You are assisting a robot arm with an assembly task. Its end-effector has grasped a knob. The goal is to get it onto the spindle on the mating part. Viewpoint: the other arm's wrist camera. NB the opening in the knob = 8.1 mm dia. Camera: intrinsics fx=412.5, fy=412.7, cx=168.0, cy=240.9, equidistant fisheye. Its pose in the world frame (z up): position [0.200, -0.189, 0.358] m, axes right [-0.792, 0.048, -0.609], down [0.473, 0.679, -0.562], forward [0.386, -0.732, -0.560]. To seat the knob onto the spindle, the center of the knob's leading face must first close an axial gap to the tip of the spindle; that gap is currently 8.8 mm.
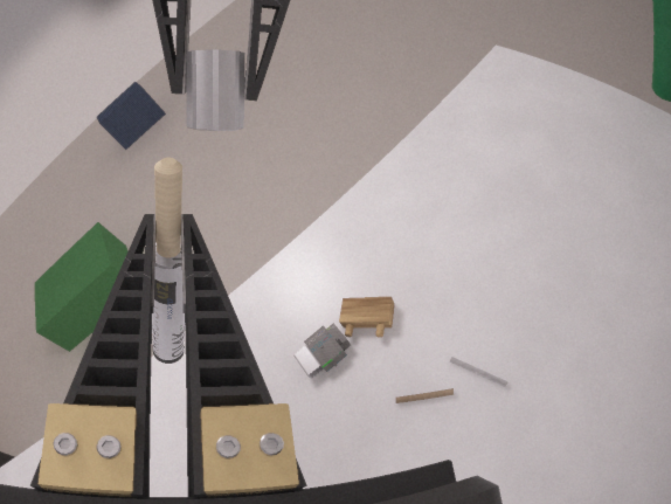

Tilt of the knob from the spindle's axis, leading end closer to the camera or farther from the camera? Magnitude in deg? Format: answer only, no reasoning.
closer, 20.7°

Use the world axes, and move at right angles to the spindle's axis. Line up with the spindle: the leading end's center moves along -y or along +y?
+y

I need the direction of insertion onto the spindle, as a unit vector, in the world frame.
[0.61, 0.00, -0.79]

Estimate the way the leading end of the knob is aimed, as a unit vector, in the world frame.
[0.57, 0.36, -0.74]

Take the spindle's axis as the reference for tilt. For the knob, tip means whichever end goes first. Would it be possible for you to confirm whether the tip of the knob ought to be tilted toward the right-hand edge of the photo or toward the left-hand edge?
It ought to be tilted toward the left-hand edge.

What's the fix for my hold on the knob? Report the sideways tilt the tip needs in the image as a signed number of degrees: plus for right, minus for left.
-2.0°

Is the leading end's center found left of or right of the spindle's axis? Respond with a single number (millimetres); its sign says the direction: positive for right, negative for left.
12.3

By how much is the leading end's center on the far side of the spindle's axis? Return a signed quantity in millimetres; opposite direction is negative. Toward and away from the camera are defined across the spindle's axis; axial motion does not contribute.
3.9

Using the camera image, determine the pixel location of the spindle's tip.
(168, 161)

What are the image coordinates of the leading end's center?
(215, 127)

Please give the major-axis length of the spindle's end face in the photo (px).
16 px

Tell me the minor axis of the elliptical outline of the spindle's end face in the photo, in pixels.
8 px

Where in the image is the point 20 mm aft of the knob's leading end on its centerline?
(215, 53)

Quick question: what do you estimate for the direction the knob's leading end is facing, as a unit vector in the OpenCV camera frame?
[0.01, 0.93, 0.37]

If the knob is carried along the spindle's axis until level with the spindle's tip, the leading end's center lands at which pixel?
(213, 155)

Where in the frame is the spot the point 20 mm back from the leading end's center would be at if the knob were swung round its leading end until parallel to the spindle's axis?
(219, 57)

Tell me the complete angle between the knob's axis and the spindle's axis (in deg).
20.8°
